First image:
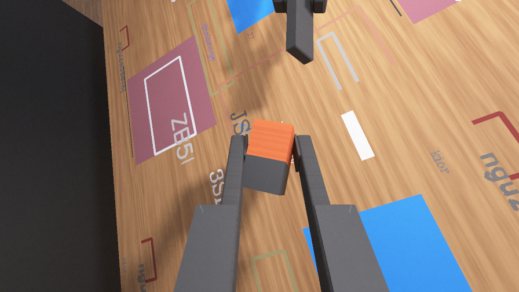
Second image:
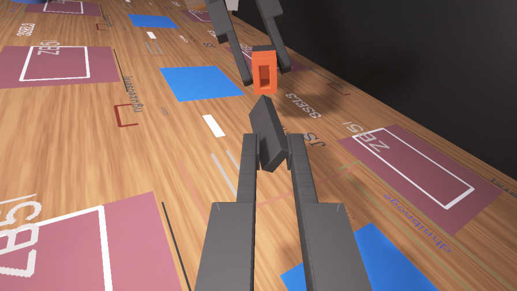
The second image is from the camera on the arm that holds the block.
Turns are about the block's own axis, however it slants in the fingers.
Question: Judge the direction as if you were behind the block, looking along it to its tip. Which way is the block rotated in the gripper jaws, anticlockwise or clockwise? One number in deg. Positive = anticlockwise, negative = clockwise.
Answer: -32
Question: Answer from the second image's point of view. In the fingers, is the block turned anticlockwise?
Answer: no
